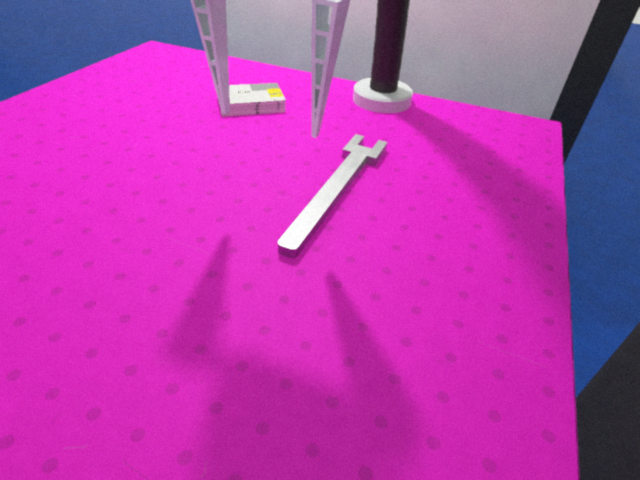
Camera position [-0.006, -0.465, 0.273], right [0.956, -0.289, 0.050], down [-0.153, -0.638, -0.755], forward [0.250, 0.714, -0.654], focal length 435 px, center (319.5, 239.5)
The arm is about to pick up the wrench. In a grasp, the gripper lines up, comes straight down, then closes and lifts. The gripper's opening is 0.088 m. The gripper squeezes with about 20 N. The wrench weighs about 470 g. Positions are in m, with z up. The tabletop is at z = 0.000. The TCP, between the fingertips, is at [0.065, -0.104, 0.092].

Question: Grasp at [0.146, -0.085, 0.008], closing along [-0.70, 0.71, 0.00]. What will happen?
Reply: It's held firmly, and lifts cleanly.
